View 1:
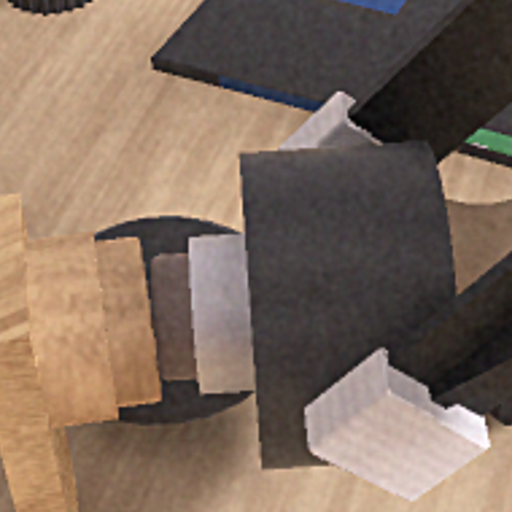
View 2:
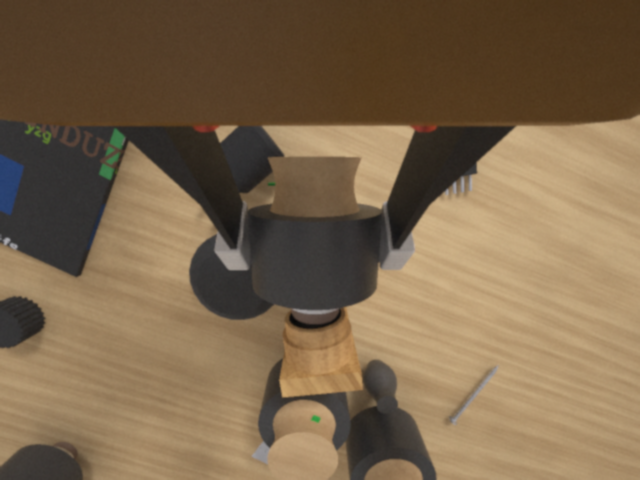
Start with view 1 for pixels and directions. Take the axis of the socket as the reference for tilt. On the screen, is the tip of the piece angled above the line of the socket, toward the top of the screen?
Yes
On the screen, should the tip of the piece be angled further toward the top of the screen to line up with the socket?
No
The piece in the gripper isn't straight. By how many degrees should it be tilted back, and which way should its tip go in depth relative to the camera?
5°, tip toward the camera
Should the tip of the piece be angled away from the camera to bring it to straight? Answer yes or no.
no
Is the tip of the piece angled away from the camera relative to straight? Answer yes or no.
yes
